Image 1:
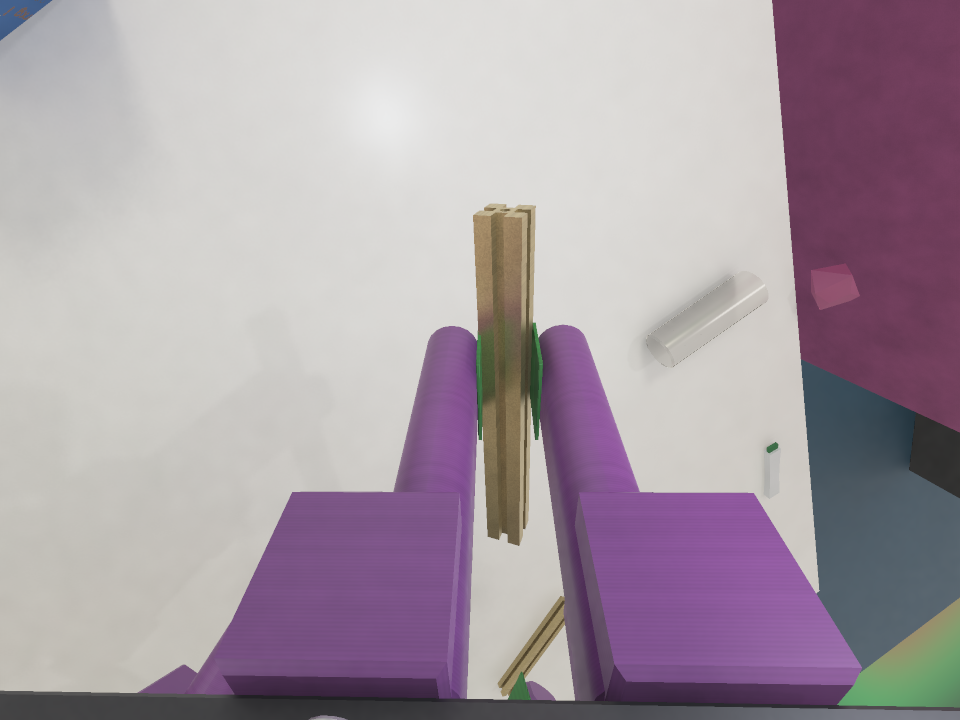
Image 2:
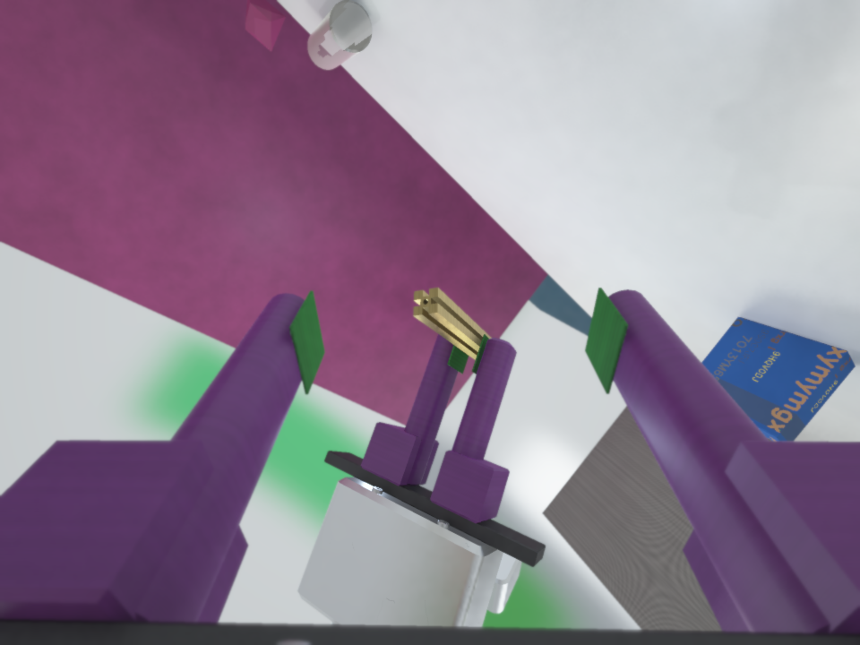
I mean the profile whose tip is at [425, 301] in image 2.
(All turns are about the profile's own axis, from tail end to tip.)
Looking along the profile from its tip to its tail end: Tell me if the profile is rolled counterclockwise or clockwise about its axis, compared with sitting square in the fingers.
Counterclockwise
